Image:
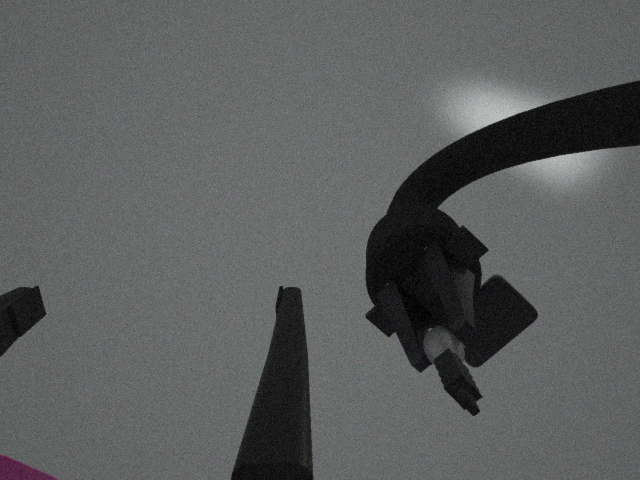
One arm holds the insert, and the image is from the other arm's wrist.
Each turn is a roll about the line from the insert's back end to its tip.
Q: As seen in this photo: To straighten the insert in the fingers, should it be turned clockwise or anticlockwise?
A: anticlockwise
